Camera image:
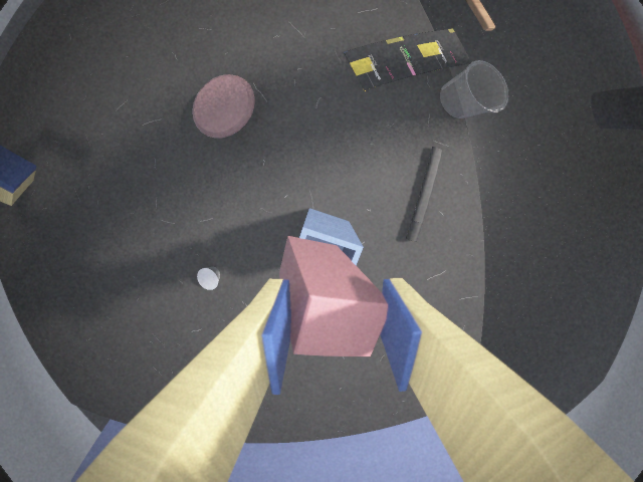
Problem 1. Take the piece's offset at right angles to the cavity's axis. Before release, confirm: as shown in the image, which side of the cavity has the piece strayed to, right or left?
Left
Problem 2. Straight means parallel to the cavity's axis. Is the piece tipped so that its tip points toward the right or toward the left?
Its tip points toward the left.
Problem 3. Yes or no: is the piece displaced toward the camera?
Yes
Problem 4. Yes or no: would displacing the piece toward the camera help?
No
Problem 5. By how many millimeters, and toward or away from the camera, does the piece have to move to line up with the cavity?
2.9 mm away from the camera.
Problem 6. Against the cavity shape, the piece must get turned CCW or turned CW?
CW
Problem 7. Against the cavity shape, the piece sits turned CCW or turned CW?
CCW
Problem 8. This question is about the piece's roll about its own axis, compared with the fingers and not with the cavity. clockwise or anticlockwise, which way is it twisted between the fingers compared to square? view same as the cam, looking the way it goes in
clockwise
